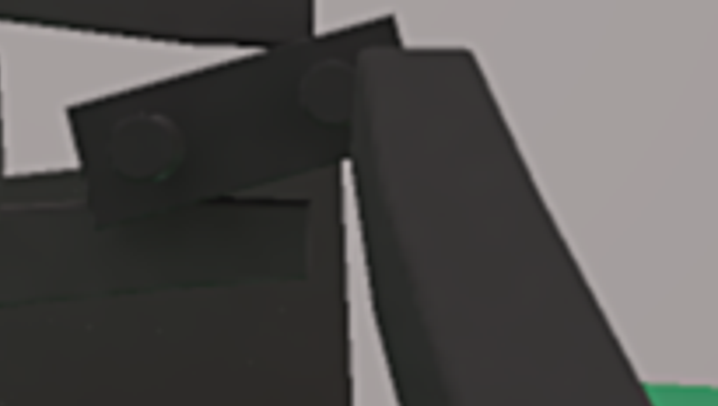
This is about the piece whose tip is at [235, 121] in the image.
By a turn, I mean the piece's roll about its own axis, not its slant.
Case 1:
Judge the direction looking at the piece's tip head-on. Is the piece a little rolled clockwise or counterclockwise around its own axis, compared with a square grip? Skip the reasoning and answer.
counterclockwise

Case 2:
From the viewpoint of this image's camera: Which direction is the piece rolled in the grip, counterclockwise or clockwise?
counterclockwise
